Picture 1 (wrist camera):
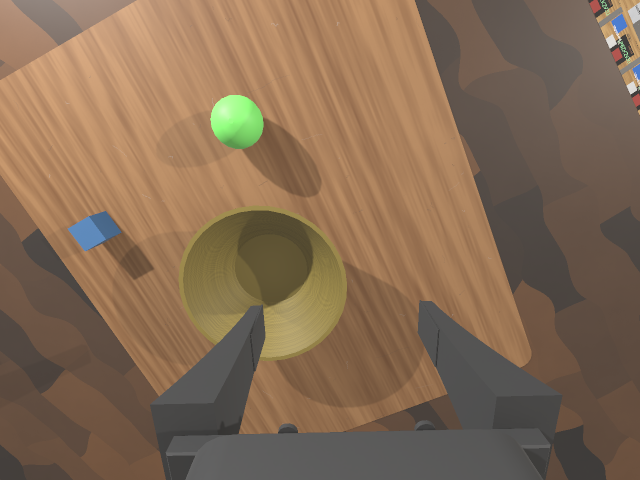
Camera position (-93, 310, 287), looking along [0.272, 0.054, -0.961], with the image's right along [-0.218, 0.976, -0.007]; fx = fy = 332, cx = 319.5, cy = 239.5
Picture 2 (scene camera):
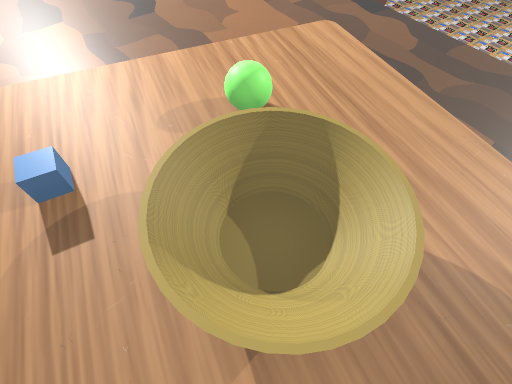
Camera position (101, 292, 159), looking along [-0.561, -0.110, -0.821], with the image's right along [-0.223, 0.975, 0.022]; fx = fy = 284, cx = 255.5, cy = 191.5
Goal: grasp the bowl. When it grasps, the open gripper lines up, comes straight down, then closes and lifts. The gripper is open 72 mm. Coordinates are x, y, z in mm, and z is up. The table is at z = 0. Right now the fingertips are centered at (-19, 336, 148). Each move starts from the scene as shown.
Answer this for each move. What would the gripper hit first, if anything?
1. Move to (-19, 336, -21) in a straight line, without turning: The bowl
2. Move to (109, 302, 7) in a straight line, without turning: The bowl
